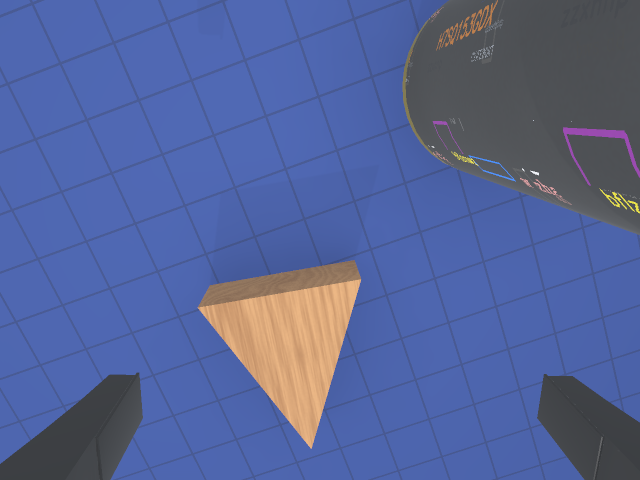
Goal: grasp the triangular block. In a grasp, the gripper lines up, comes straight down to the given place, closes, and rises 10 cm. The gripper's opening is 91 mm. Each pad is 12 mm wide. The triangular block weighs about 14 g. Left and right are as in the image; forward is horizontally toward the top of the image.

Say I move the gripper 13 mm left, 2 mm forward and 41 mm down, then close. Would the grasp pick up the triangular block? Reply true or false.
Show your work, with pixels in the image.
Open fingertips: (140, 315) and (438, 317)
Their height above the table: 11 mm
Way in: clear.
The fingers overlap it by 8 mm from their tips.
Width at the pads: 42 mm
Once gripped, the pads press on it about 25° from head-on.
Weight: about 14 g
Center of mass: (291, 334), 8 mm horizontally from the middle of where it's gripped
The pads can hold that.
Answer: true

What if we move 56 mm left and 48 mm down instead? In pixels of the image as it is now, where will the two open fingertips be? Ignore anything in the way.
(9, 314) and (298, 316)

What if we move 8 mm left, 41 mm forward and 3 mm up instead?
(73, 222) and (530, 229)
